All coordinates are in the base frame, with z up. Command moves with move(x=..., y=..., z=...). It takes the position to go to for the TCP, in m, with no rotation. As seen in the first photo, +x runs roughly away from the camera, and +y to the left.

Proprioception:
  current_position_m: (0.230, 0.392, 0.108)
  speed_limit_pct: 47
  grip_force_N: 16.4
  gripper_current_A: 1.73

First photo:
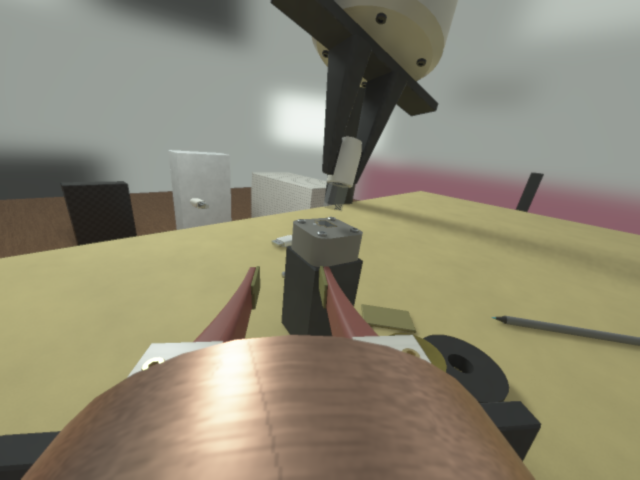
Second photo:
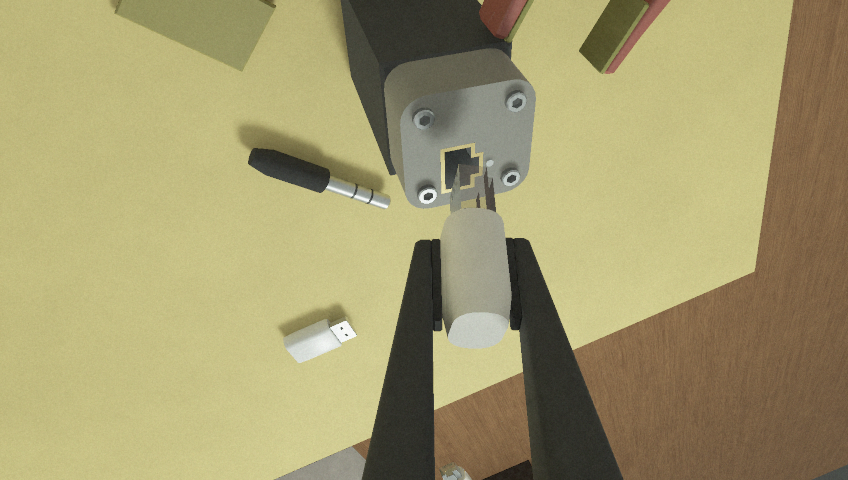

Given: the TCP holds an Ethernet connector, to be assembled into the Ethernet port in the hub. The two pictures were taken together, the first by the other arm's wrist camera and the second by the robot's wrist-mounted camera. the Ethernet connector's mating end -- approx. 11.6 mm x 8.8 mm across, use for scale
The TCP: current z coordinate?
0.108

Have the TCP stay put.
move(x=0.230, y=0.392, z=0.108)
